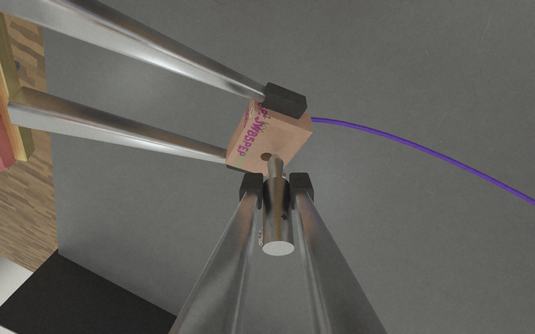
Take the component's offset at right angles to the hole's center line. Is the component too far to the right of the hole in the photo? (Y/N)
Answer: Y
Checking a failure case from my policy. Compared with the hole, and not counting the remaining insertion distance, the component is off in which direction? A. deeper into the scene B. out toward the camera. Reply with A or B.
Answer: B
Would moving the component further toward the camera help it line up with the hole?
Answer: No
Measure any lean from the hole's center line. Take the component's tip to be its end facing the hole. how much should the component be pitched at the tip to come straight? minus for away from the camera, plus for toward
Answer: +2.1°
